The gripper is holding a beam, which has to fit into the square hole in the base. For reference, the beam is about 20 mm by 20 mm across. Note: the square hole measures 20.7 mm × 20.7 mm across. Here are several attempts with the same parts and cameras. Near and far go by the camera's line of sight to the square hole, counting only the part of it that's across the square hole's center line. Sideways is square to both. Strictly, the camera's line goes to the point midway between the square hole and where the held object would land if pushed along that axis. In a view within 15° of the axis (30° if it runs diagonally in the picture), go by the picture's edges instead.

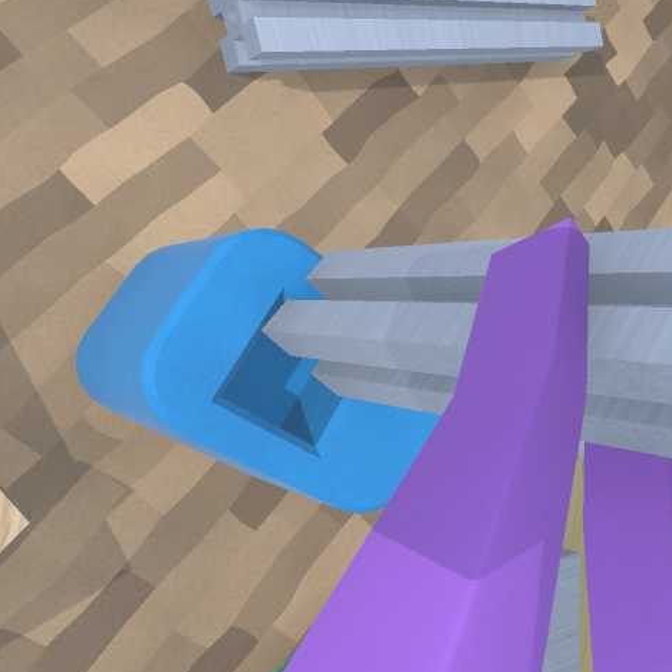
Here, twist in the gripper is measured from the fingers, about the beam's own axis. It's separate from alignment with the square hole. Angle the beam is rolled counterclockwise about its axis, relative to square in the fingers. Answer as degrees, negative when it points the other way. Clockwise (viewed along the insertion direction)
0

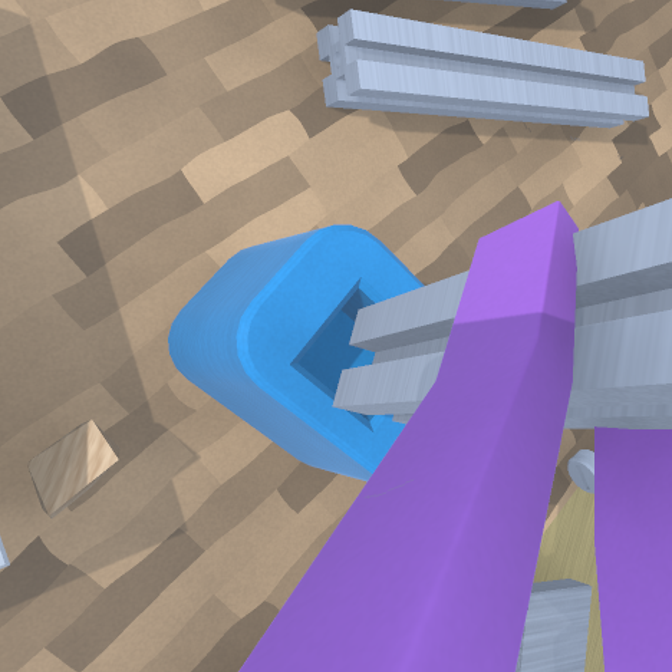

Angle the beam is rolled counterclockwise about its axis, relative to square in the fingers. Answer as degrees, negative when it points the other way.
23

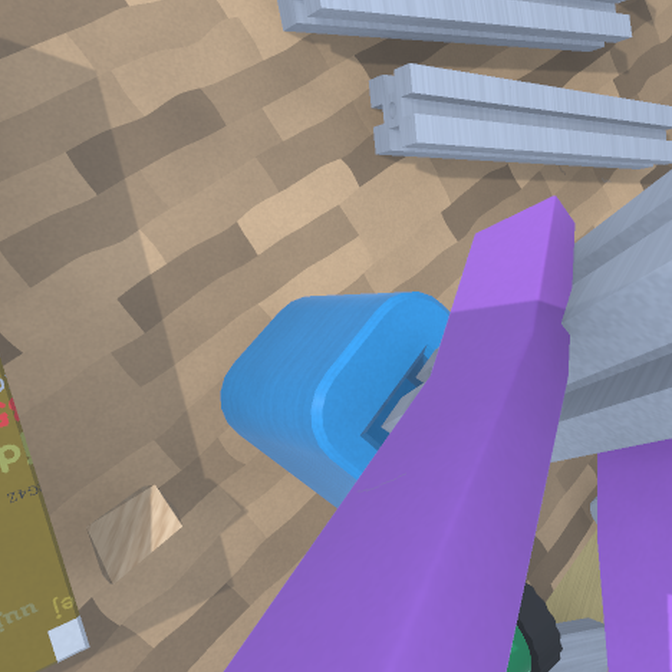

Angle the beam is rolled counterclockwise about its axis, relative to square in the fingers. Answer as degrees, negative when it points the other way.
0

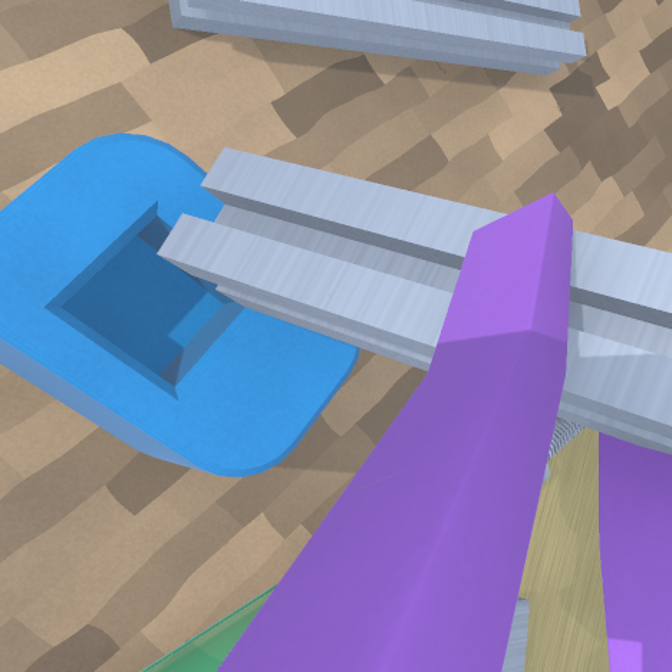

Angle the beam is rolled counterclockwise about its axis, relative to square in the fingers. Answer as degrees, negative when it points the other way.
14

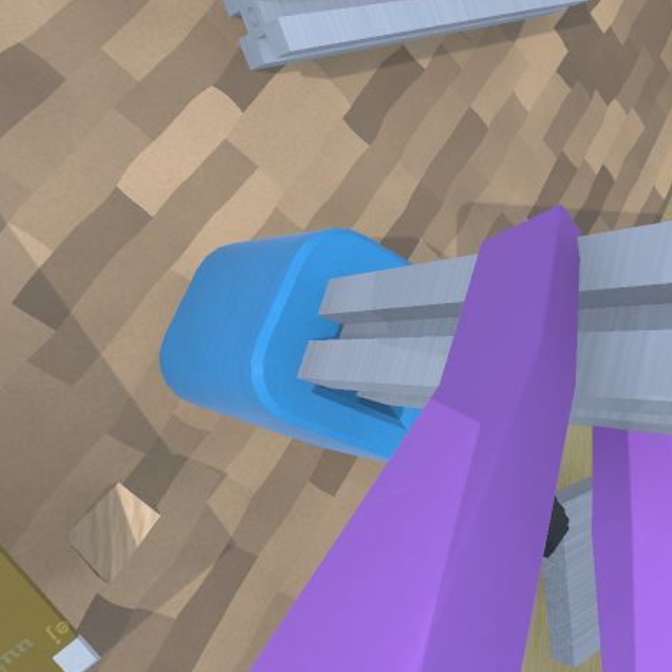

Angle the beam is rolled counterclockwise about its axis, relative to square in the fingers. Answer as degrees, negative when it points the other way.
21

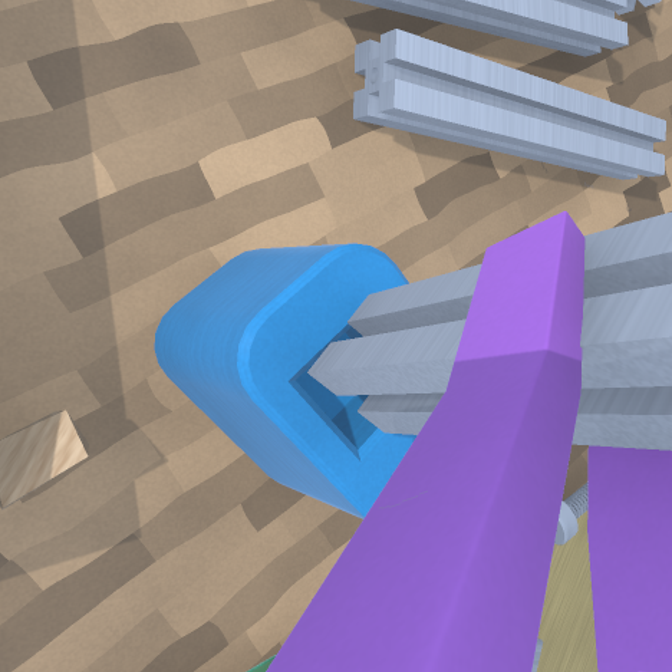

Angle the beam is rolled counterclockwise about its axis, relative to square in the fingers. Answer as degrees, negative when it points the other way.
0

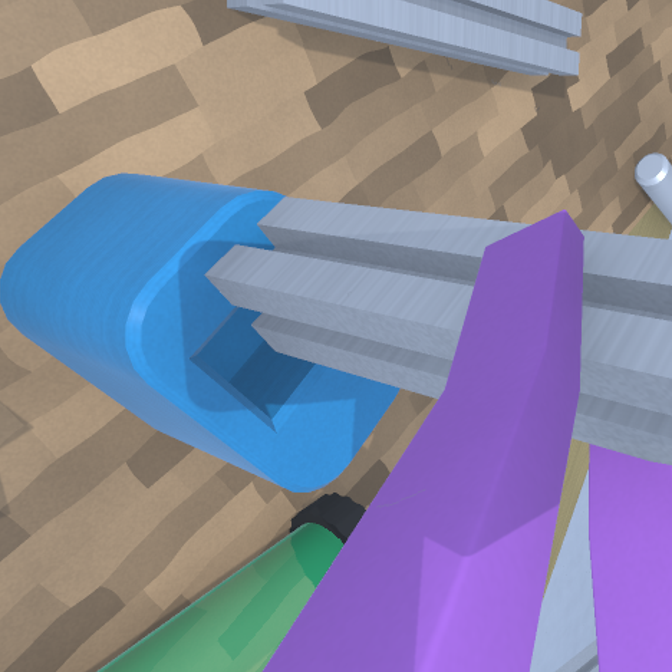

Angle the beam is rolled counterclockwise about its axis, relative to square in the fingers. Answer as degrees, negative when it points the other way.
-3
